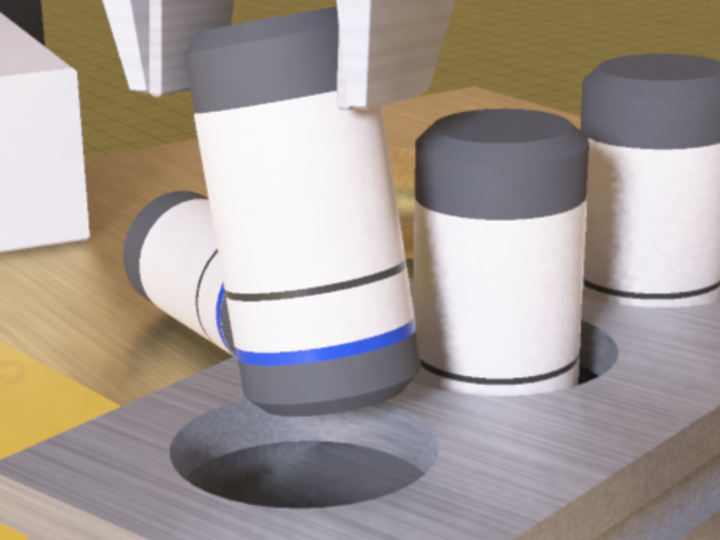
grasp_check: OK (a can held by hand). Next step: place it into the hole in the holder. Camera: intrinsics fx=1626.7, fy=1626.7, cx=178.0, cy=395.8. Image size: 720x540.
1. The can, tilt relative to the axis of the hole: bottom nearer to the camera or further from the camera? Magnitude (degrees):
Nearer, 11°
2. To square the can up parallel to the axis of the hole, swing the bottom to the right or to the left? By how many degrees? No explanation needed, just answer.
Left, 8°
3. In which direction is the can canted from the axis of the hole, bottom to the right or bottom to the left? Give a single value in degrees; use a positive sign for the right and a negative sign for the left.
8
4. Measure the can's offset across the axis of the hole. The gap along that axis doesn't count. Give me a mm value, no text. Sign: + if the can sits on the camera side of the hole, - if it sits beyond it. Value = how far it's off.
-6.7
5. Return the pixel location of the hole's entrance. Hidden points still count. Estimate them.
[303, 446]
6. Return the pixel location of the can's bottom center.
[334, 396]
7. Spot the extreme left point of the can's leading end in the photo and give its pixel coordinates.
[264, 407]
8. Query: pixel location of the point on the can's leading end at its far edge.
[335, 381]
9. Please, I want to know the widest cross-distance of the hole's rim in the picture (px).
269 px
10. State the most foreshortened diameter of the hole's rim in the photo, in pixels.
116 px
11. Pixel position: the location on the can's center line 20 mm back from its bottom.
[306, 223]
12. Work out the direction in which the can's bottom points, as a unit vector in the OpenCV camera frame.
[0.18, 0.96, 0.21]
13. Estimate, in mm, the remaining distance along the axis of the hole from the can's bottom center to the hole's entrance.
2.9 mm
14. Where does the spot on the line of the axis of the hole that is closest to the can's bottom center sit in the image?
[302, 422]
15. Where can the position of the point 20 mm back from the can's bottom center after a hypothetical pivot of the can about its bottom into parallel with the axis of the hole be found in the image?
[332, 228]
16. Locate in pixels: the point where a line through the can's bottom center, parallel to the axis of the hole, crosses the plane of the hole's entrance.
[334, 420]
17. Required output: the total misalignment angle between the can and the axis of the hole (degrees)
14°
